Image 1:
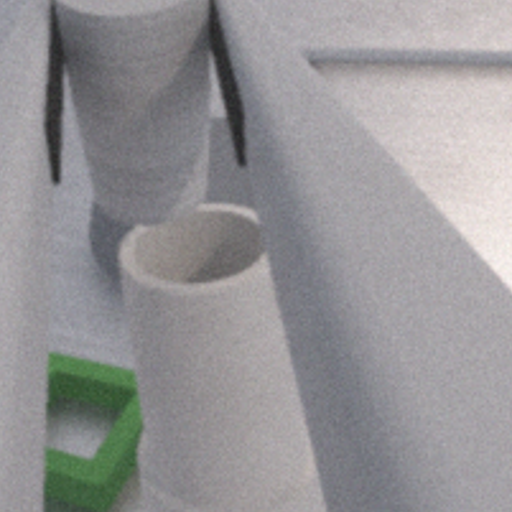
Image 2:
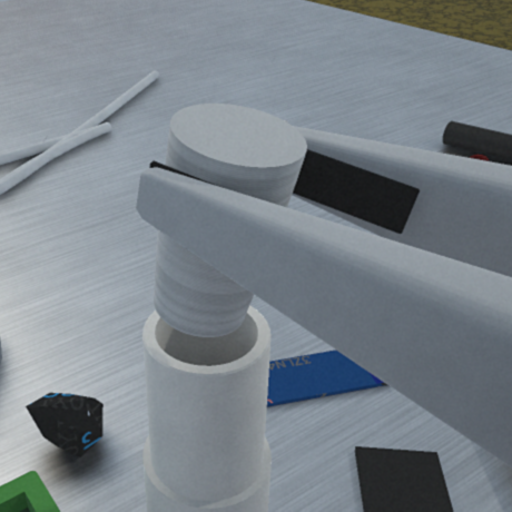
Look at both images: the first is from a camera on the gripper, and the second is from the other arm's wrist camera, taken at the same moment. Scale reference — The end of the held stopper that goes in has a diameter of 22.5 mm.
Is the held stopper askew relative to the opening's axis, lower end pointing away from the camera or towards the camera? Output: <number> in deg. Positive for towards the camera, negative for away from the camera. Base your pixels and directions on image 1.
-10

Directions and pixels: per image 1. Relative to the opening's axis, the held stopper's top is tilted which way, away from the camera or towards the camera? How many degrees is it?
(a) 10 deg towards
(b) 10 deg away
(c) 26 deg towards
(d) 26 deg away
a

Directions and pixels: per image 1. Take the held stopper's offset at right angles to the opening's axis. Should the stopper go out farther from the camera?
Yes

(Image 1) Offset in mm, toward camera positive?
2 mm

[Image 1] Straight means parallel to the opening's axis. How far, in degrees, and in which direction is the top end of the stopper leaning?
2° to the right

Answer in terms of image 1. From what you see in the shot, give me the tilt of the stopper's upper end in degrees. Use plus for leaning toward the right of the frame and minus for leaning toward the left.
2°
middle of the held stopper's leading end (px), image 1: (150, 187)
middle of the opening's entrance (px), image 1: (199, 244)
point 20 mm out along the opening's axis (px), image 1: (184, 136)
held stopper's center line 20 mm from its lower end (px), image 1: (140, 85)
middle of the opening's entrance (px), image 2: (206, 330)
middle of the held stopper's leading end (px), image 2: (199, 305)
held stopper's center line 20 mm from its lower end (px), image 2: (217, 224)
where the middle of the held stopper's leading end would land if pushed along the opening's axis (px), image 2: (199, 351)
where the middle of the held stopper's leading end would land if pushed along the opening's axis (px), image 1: (160, 255)
